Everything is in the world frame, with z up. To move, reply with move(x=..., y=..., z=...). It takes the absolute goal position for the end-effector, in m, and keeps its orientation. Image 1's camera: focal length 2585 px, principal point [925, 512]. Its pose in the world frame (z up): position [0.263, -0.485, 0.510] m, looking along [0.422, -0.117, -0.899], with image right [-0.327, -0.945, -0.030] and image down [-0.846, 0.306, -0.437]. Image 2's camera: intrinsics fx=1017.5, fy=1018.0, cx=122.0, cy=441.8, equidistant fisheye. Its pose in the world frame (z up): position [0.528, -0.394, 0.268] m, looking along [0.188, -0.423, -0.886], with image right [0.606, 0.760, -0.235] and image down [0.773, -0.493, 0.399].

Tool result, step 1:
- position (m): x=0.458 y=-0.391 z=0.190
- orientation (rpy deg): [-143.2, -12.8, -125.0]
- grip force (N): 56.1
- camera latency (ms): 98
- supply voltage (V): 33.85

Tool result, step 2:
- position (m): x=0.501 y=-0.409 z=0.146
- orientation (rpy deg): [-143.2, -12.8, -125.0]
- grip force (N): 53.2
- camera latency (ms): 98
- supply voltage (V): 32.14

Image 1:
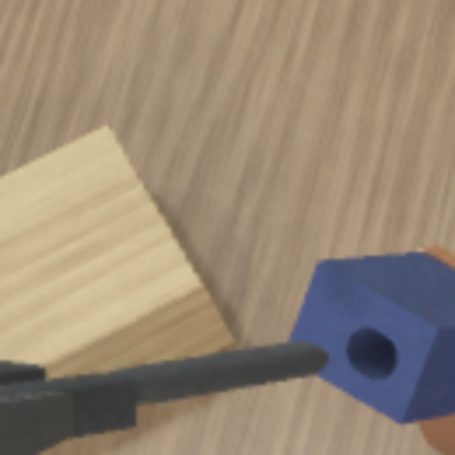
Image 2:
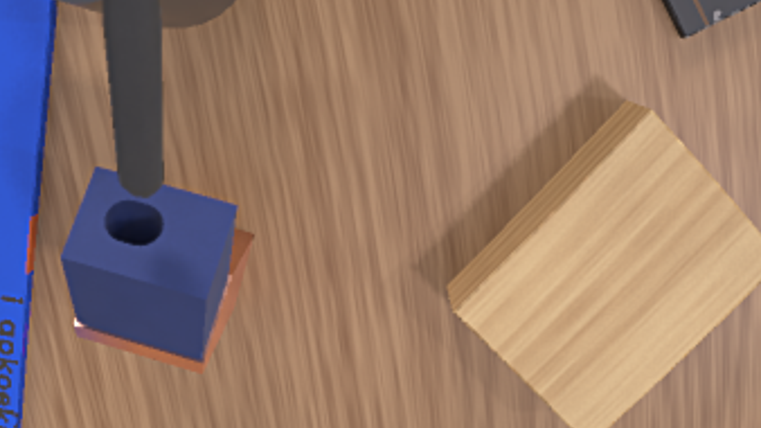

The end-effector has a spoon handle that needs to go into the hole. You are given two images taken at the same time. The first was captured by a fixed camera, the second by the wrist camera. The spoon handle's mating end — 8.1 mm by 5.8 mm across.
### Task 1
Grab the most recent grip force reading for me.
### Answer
53.2 N
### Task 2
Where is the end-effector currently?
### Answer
x=0.501 y=-0.409 z=0.146
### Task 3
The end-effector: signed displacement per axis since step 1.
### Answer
x=0.043 y=-0.018 z=-0.044
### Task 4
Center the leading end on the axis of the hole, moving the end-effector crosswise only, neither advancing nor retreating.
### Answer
move(x=0.499, y=-0.410, z=0.146)
